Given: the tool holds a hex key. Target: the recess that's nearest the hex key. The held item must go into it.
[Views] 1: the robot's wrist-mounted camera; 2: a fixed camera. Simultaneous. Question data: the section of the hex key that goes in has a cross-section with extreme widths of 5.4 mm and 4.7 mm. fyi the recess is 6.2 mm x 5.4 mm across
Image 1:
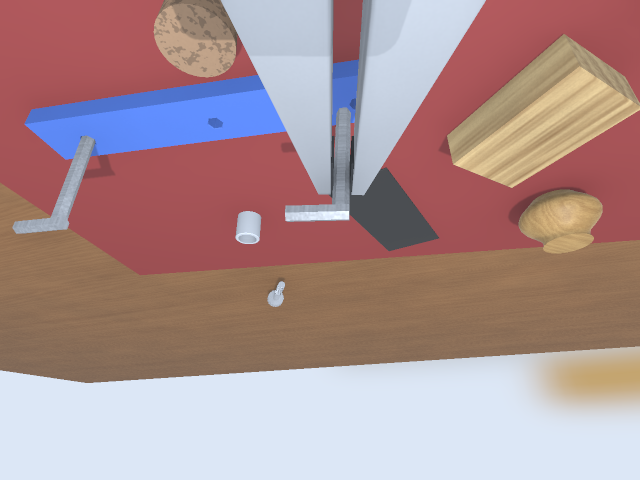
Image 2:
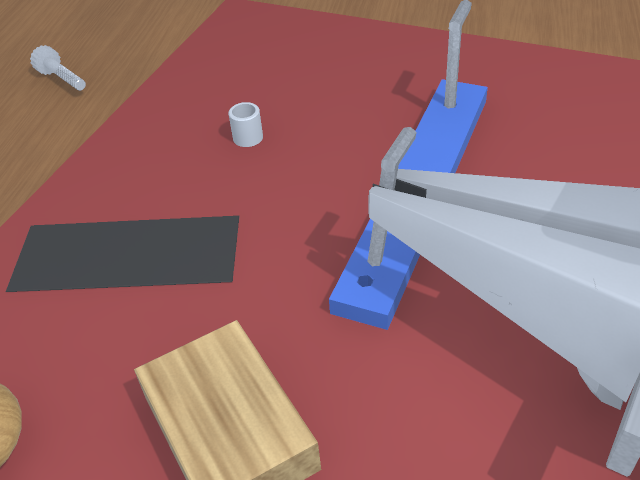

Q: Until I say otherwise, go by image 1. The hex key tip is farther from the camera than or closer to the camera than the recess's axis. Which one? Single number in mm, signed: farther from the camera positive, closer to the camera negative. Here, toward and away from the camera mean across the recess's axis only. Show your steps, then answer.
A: Image 1: tip at x=343, y=112, recess at x=357, y=104
Image 2: tip at x=374, y=262, recess at x=365, y=280
Let g be the gap along the axis, d the offset away from image 1's camera, and s the offset to the right in image 1
s ≈ -5.4 mm
In image 1 it looks 2.3 mm out along the axis: 0.68 g + 0.73 d + 0.02 s = 2.3
In image 2 it looks 3.7 mm across the axis (right is positive): -0.91 d - 0.41 s = 3.7
Solving: g = 5.3 mm, d = -1.6 mm
Final answer: -1.6
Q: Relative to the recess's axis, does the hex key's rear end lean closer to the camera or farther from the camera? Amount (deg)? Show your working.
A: If it were straight, the hex key would be seen about 44° from end-on
It's seen about 37° from end-on
Its rear end leans 44 - 37 = 7° closer to the camera, so its tip points farther from the camera
Final answer: closer, 7°
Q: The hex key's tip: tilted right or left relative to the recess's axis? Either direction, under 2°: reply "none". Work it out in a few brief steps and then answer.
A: Tip at x=343, y=112
50 mm back along its center line: x=340, y=217
If it were straight, that would be at x=348, y=227
The difference has a component of 7.5 px left
At about 3.24 px/mm, that's 7.5 / 3.24 = 2.3 mm
Its rear end leans asin(2.3 / 50) = 3° that way, so its tip points right
Final answer: right
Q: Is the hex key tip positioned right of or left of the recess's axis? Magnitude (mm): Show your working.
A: Tip at x=343, y=112, recess at x=357, y=104
Gap along the axis ≈ 5.3 mm
Pushed straight in, it lands at x=343, y=102
Its miss has a component of 14.1 px left
Scale that way ≈ 2.62 px/mm
Offset = 14.1 / 2.62 = 5.4 mm
Final answer: left, 5.4 mm
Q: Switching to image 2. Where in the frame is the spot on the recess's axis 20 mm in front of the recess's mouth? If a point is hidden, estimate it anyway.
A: x=363, y=242
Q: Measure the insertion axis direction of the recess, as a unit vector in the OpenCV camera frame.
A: [0.06, 0.70, 0.71]
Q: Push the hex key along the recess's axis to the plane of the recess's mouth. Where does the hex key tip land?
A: x=374, y=271
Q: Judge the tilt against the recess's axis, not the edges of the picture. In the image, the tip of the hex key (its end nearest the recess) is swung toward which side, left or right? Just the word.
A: left
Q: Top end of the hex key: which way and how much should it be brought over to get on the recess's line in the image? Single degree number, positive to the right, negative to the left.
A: -7°
